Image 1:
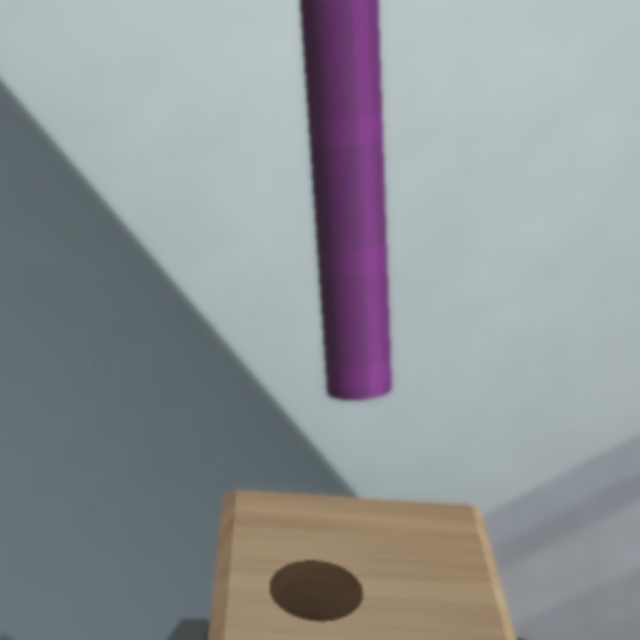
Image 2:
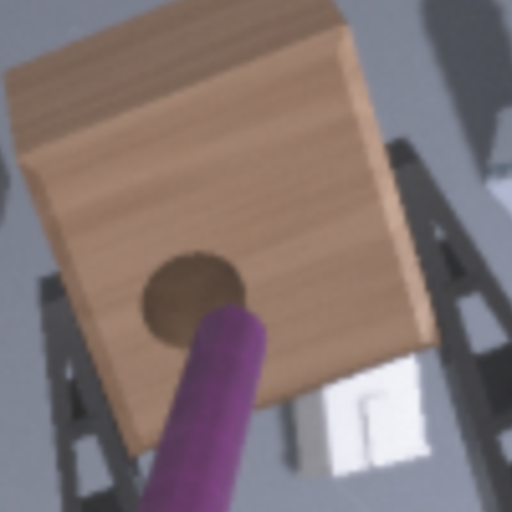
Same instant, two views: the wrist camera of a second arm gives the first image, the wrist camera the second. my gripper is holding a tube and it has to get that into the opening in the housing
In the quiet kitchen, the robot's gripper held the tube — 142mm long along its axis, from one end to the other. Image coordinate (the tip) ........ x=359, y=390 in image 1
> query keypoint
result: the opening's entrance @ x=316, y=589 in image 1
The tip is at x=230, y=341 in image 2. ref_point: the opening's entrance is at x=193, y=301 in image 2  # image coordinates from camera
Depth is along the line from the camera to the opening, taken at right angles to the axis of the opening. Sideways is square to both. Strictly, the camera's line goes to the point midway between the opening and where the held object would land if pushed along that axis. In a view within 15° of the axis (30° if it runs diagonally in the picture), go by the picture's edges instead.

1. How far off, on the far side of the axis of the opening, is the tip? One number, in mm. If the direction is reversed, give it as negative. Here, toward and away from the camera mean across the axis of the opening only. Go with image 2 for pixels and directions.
-5.6

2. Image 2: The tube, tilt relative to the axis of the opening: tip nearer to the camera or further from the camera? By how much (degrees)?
10.6° further

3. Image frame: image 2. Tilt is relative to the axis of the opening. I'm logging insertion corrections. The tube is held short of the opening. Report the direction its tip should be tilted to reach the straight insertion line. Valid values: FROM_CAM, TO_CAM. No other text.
TO_CAM

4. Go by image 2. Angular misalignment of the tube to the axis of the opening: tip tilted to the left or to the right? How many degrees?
9.5° right

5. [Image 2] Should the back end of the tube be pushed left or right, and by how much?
Right, 9.5°

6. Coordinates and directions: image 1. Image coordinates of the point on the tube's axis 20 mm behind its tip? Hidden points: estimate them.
x=349, y=203

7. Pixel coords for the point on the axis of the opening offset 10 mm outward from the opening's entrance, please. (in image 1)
x=323, y=526

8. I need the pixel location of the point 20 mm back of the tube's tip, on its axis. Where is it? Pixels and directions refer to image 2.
x=213, y=401

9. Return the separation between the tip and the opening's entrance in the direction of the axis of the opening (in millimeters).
25.3

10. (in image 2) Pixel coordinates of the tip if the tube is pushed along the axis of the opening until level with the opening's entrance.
x=201, y=250

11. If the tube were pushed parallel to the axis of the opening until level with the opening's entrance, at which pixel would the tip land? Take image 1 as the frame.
x=335, y=563
